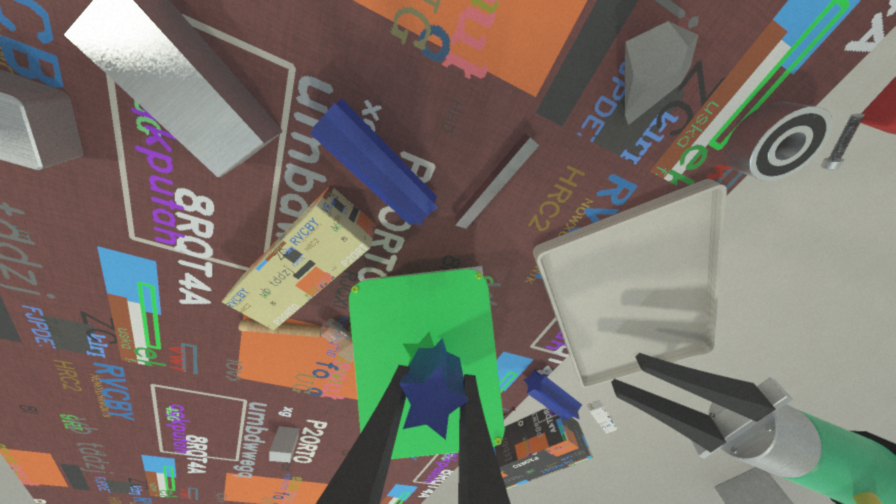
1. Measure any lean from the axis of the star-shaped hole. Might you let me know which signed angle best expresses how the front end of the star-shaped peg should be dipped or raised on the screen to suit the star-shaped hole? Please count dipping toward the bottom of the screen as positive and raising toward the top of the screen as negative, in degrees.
-3.6°
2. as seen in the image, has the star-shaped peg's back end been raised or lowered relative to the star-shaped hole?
it's been raised.
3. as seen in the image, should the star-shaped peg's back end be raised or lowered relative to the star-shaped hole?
it should be lowered.
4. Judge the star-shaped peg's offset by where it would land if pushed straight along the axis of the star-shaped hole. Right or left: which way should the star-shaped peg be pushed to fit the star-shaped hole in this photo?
It should be pushed to the left.
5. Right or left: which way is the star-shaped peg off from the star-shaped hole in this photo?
It's off to the right.
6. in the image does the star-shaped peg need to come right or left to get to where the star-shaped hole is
left
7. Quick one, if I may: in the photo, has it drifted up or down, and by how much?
Up, 1 mm
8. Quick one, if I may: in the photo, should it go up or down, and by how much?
Down, 1 mm
